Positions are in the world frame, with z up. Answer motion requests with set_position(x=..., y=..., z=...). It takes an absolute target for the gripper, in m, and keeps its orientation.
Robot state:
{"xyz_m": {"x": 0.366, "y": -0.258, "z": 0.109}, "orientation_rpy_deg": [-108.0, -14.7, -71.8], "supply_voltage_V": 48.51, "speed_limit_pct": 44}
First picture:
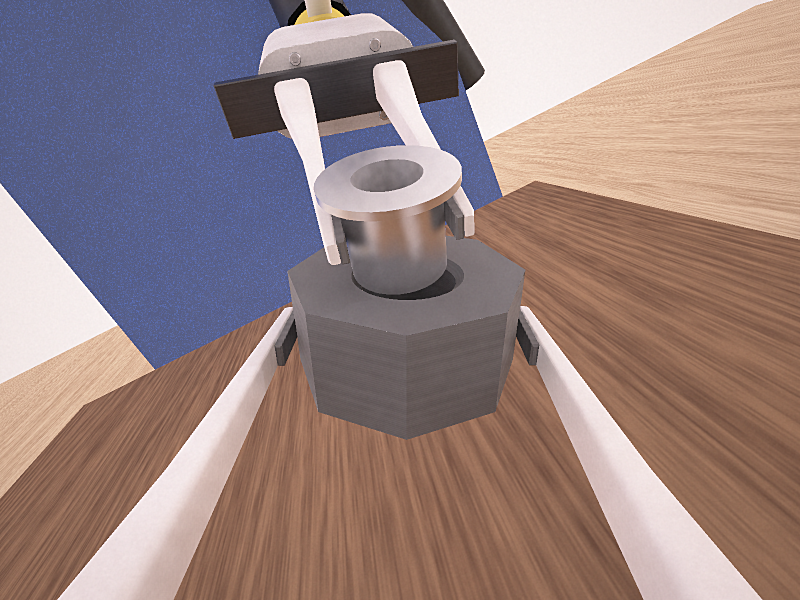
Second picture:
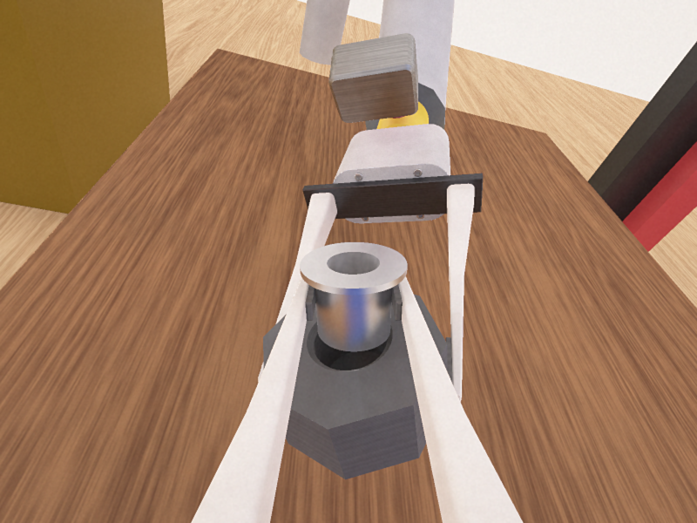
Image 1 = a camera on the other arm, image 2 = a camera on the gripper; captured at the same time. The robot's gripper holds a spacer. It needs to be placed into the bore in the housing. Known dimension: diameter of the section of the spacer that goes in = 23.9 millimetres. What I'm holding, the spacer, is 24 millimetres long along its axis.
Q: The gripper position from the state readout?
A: {"x": 0.366, "y": -0.258, "z": 0.109}
